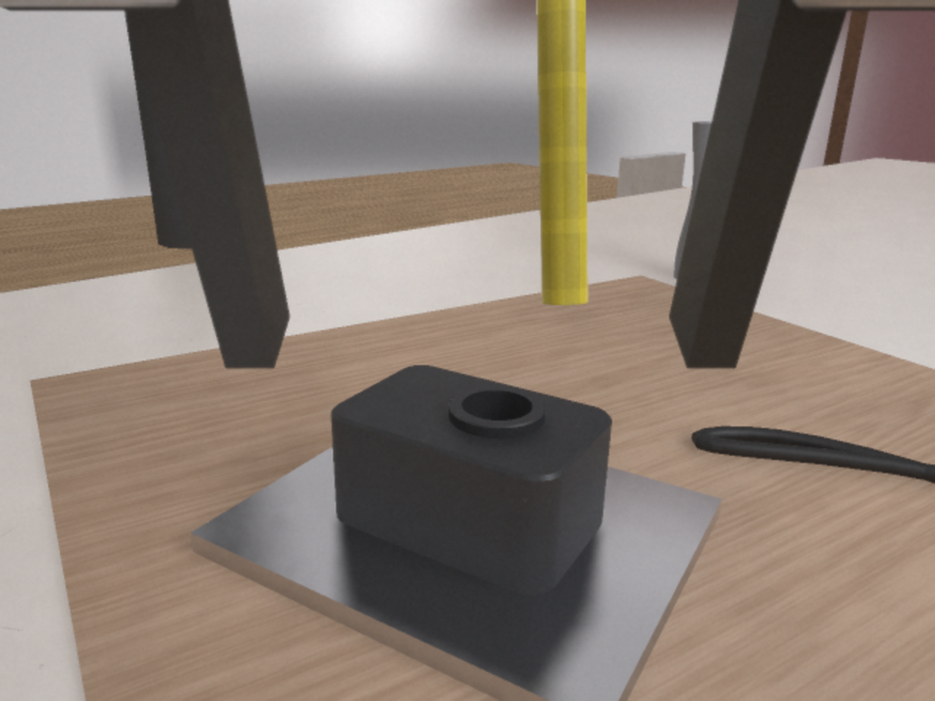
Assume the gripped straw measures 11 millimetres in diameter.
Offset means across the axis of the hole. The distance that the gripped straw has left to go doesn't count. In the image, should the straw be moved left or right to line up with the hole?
Left
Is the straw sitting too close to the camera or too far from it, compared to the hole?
Too close
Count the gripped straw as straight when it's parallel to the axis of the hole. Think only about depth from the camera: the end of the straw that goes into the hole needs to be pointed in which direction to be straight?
Away from the camera
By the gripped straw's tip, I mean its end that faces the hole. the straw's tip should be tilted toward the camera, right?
no
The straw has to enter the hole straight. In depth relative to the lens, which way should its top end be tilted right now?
Toward the lens
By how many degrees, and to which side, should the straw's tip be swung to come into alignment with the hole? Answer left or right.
4 degrees, left
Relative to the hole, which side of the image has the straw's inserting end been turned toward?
Right
